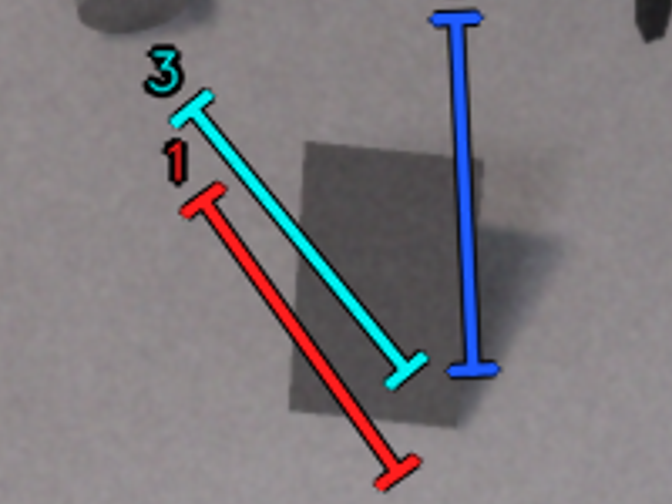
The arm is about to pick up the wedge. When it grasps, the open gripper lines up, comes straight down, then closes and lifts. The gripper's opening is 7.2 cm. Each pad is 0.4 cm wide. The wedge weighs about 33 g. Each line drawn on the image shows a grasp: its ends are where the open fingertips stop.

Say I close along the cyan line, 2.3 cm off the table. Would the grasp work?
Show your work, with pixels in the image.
Open fingertips: (192, 108) and (406, 370)
Way in: clear.
The fingers overlap it by 0.8 cm from their tips.
They meet a corner or a slope.
That's too steep for friction to hold.
Answer: No.
